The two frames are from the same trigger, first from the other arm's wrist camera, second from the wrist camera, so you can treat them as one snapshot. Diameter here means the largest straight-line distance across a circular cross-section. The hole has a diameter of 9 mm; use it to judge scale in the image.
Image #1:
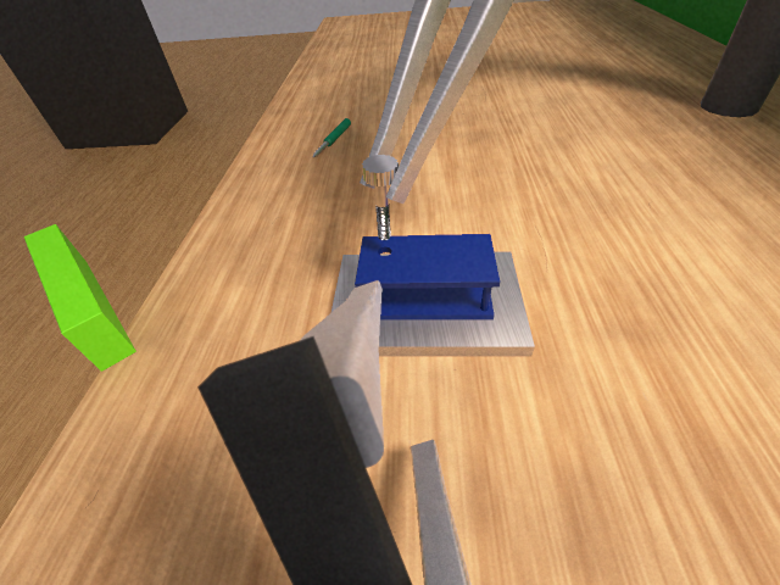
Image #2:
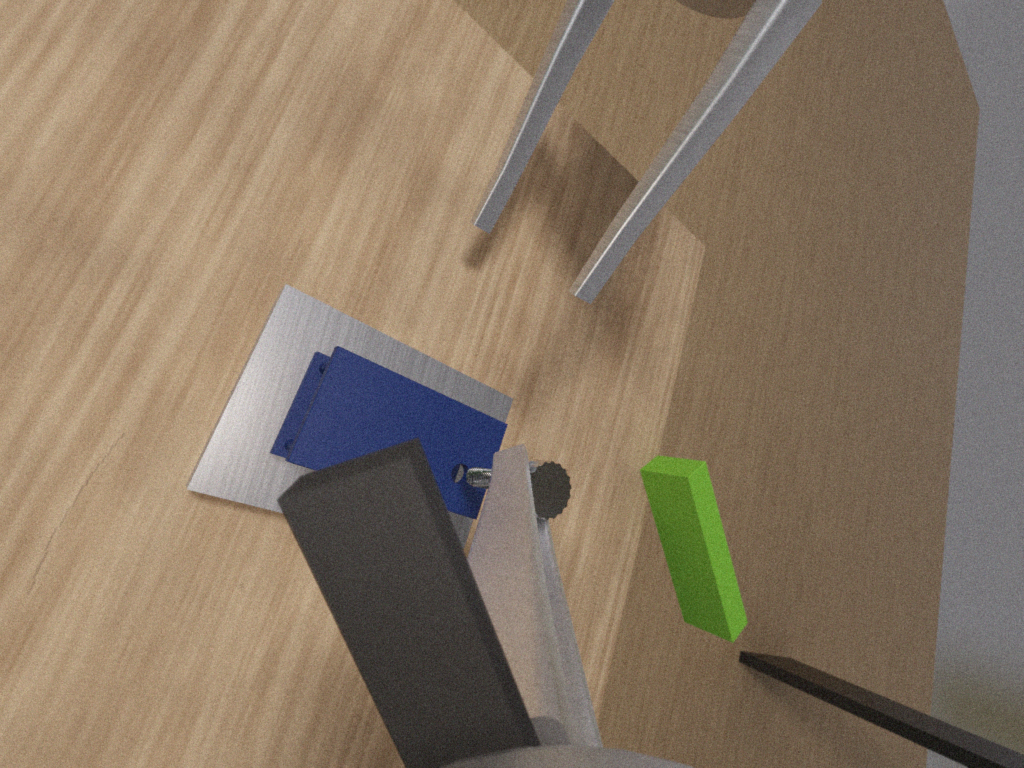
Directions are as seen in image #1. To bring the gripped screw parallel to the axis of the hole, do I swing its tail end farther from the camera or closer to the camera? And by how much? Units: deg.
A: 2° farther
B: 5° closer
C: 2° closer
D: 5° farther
A
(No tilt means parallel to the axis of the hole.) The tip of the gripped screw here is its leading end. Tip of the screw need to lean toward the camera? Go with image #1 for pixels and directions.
Yes
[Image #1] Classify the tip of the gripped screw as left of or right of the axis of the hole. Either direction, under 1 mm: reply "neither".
neither
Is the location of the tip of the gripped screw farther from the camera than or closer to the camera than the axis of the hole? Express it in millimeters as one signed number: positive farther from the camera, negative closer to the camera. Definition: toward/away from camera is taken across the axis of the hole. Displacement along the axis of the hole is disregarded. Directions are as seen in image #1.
-0.5
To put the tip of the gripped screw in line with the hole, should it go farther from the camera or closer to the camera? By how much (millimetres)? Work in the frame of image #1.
farther, 0.5 mm
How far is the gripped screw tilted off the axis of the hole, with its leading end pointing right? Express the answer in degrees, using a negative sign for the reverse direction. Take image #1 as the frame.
-2
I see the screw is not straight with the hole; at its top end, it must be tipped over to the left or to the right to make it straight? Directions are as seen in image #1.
It must be tipped to the left.
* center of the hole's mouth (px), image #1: (384, 251)
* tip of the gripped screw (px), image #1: (384, 236)
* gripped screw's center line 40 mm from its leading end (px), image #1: (380, 179)
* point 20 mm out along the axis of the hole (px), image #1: (382, 225)
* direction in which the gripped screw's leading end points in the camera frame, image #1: [0.04, 0.68, 0.74]
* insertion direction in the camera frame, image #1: [0.07, 0.70, 0.71]
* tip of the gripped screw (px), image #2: (473, 476)
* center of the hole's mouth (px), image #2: (460, 473)
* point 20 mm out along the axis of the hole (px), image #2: (485, 480)
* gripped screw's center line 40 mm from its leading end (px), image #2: (532, 487)
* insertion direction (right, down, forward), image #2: [-0.59, 0.02, 0.81]
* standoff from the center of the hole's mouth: 12.0 mm
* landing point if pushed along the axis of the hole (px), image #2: (459, 472)
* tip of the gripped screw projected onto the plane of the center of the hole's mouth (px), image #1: (385, 251)
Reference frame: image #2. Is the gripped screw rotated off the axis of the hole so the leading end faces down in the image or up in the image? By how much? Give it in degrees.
down, 2°
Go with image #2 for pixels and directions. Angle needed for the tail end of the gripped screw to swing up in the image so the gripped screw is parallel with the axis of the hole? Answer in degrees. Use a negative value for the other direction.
-2
